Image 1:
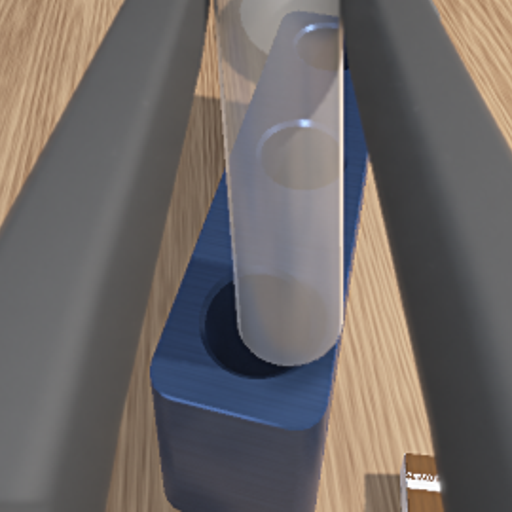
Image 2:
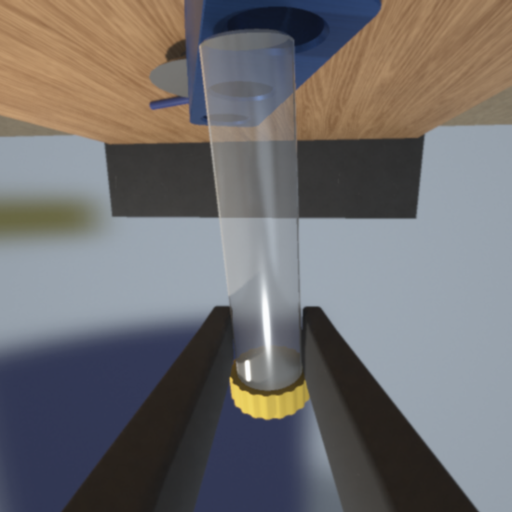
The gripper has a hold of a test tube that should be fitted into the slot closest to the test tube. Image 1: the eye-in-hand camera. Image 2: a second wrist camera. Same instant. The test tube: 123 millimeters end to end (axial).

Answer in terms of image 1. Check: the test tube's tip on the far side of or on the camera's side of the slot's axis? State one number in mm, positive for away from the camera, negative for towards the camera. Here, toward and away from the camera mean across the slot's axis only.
-2

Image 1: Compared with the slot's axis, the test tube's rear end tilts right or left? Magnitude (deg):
4° left

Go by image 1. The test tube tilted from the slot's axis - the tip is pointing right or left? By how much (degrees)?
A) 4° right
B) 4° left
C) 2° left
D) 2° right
A

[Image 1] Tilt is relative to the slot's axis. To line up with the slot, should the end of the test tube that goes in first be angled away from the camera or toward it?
away

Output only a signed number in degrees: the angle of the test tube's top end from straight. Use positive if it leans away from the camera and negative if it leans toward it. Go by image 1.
10
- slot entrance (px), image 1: [258, 318]
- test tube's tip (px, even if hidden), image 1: [290, 320]
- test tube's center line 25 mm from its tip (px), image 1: [287, 243]
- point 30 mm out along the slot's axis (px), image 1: [259, 243]
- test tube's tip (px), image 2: [246, 40]
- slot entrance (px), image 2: [275, 34]
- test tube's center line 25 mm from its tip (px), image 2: [253, 137]
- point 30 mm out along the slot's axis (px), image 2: [274, 147]
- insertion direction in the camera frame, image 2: [0.00, -0.97, -0.24]
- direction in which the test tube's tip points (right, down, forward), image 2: [-0.06, -0.91, -0.40]
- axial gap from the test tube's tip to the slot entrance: 2 mm
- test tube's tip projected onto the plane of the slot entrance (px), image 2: [246, 31]
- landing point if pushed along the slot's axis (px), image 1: [290, 325]
